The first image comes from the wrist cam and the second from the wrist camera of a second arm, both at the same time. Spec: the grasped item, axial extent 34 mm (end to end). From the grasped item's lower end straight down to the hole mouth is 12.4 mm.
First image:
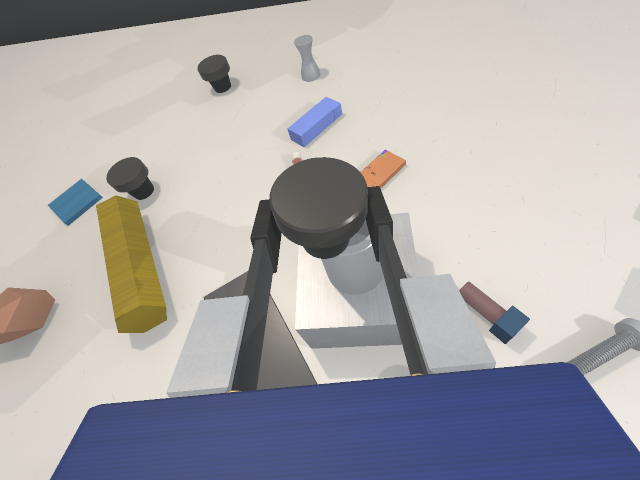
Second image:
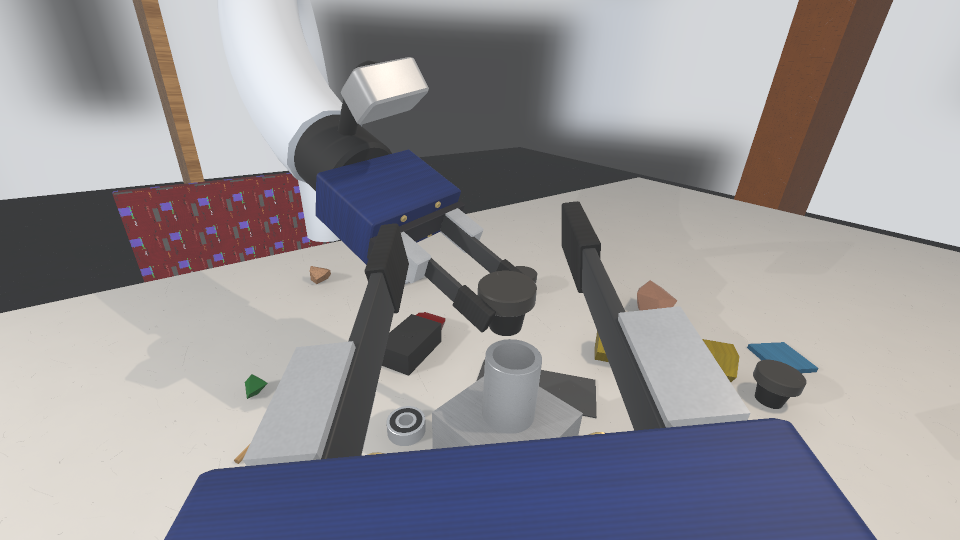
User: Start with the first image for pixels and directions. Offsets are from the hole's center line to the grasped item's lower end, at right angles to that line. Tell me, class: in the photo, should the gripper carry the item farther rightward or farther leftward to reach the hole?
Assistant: It should carry it farther rightward.
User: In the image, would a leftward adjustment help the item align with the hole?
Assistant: No
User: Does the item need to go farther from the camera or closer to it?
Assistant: Farther from the camera, by 13.9 mm.
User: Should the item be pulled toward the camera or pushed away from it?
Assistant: pushed
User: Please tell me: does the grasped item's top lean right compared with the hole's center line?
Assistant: Yes
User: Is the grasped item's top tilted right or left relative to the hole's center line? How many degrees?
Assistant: 5° right
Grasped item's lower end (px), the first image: [325, 238]
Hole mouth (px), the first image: [346, 223]
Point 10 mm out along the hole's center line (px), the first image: [343, 211]
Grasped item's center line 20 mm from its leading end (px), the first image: [321, 212]
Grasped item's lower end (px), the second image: [505, 325]
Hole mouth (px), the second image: [513, 355]
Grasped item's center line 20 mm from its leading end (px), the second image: [506, 302]
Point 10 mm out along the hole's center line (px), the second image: [514, 343]
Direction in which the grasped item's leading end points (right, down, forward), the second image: [0.00, 0.86, 0.51]
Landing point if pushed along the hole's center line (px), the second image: [504, 340]
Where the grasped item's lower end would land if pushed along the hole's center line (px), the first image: [329, 250]
